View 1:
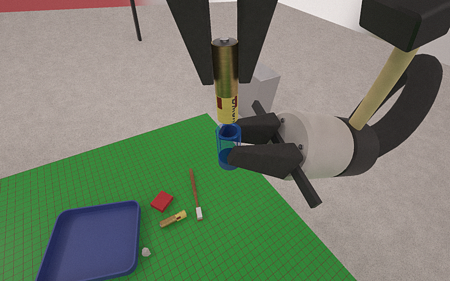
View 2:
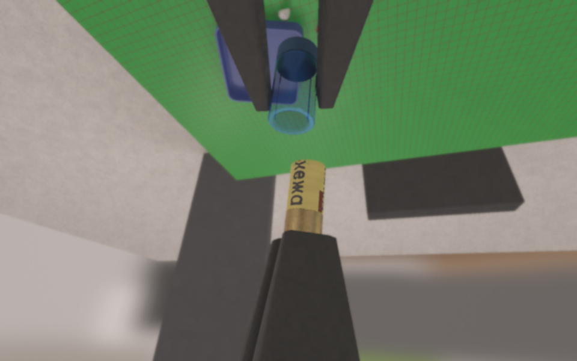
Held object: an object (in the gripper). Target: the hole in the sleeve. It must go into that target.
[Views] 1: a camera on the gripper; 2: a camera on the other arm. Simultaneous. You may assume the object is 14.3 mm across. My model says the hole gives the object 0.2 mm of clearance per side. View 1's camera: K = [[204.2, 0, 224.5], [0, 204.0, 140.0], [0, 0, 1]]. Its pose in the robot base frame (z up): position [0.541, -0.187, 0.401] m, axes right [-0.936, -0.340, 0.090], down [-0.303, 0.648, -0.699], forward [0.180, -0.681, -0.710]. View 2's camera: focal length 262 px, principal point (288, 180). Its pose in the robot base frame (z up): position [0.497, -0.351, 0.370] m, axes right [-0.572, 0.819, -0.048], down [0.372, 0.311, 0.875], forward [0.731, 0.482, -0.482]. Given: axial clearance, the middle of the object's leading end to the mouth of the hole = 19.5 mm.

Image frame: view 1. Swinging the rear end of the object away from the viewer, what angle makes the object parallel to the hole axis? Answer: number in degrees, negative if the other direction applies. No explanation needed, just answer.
-1
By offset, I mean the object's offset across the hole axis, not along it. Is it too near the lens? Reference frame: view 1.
Yes
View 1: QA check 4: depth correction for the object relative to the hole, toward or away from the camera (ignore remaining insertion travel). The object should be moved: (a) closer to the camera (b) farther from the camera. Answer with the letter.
b
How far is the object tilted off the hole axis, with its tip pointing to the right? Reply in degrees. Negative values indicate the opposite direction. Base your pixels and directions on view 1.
0
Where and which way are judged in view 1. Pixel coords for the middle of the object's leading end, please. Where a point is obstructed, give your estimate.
(227, 117)
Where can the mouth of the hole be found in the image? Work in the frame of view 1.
(228, 130)
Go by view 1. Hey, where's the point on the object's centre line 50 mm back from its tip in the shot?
(224, 41)
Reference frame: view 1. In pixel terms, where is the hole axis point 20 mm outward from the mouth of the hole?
(227, 109)
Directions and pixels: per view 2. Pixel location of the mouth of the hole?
(291, 122)
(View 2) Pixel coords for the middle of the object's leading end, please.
(308, 166)
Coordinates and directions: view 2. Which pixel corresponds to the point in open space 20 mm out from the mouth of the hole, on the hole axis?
(286, 163)
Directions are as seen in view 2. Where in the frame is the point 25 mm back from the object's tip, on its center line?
(303, 226)
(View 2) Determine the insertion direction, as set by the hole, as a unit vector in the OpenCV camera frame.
[0.09, -0.93, 0.37]
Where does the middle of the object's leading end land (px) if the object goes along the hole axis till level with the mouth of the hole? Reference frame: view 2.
(311, 126)
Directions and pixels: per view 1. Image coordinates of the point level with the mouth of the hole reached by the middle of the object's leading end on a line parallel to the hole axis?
(228, 138)
